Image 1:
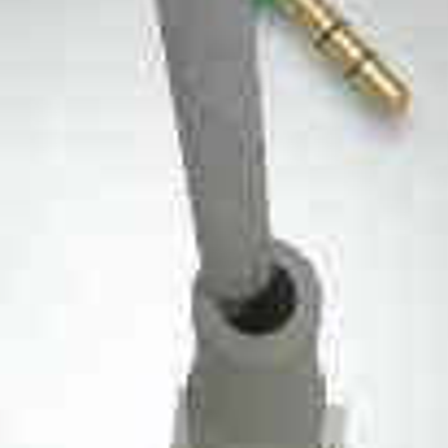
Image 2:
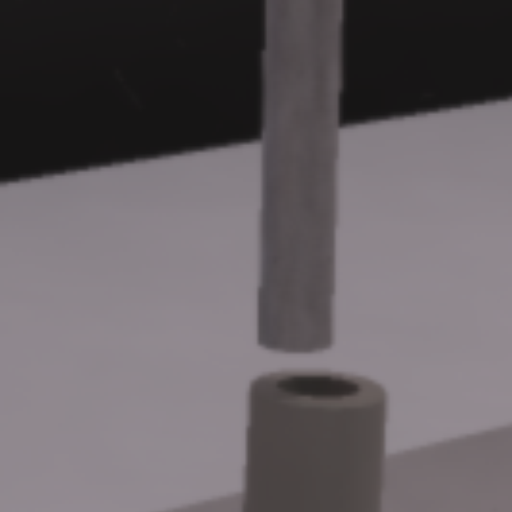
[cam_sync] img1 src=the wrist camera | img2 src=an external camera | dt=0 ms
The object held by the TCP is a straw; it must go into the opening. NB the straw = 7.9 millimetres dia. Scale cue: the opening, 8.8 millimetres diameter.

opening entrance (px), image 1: (256, 296)
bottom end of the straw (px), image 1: (236, 263)
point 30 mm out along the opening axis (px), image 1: (258, 188)
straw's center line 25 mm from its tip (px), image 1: (225, 168)
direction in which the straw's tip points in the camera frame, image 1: [0.06, 0.55, 0.83]
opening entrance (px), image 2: (318, 386)
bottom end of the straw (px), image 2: (295, 342)
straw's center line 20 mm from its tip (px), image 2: (299, 154)
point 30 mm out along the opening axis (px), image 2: (333, 103)
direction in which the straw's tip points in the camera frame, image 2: [-0.02, 0.99, 0.17]
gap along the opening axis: 4.8 mm
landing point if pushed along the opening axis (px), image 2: (292, 387)
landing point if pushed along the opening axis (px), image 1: (236, 279)
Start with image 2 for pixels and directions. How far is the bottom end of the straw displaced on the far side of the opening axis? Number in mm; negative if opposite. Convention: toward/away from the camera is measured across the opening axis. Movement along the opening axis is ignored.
-1.1
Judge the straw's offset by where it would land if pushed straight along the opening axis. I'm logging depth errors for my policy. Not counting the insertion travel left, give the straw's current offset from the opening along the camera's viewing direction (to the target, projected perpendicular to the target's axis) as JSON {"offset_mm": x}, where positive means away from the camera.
{"offset_mm": -1.1}
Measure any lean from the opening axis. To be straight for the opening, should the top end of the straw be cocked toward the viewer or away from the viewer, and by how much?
Away from the viewer, 2°
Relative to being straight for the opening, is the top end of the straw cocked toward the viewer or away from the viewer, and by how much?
Toward the viewer, 2°
